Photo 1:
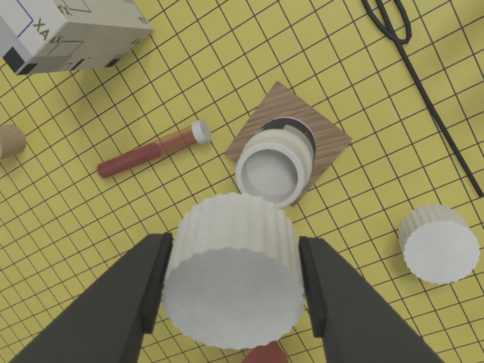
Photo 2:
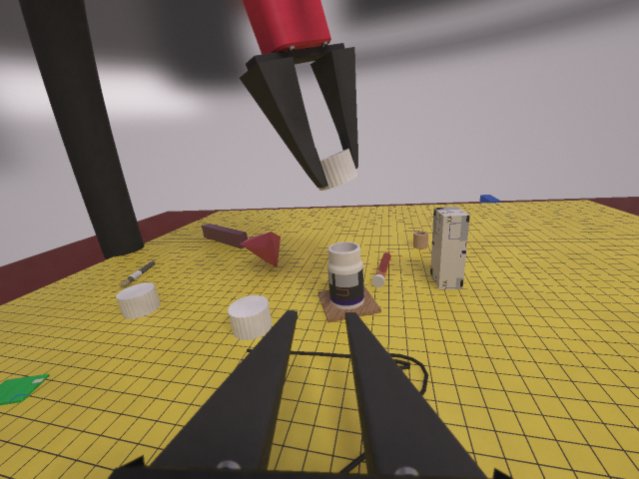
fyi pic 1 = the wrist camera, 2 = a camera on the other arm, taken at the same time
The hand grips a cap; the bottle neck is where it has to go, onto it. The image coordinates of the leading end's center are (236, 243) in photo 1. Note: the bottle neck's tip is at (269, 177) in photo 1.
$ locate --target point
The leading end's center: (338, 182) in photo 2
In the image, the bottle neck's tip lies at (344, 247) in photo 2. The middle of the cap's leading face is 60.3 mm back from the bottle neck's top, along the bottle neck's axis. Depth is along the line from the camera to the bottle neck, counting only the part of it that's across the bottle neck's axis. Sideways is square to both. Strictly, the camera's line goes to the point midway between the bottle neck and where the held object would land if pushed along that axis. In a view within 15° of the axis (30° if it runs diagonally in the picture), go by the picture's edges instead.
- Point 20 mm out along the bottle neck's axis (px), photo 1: (260, 192)
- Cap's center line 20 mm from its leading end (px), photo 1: (233, 293)
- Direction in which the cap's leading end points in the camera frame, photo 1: [0.02, -0.51, 0.86]
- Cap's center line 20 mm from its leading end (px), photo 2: (330, 160)
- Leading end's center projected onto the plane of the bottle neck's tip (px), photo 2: (342, 246)
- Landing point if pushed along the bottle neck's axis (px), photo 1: (268, 181)

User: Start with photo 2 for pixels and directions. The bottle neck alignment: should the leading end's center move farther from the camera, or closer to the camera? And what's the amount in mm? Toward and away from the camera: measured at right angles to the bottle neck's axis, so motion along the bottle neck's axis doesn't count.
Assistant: Closer, 1.4 mm

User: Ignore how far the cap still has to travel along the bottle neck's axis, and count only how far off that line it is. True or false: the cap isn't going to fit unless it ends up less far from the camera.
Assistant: True

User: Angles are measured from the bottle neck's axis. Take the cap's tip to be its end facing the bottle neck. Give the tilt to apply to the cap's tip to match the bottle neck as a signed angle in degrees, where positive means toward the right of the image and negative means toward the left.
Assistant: -17°

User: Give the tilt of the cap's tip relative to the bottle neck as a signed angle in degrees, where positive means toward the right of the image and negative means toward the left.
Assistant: +17°
